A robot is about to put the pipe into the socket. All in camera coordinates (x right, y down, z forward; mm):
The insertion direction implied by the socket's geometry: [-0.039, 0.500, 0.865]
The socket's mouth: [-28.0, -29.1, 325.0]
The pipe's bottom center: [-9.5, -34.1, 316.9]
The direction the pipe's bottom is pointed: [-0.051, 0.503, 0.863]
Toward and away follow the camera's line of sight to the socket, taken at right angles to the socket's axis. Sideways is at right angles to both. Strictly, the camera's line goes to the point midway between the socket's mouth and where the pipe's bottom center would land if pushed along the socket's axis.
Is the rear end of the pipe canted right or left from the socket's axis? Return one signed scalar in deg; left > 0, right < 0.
-0.7

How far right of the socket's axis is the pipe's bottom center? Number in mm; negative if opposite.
18.1

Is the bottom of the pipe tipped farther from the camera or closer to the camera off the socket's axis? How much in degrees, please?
0.2° closer
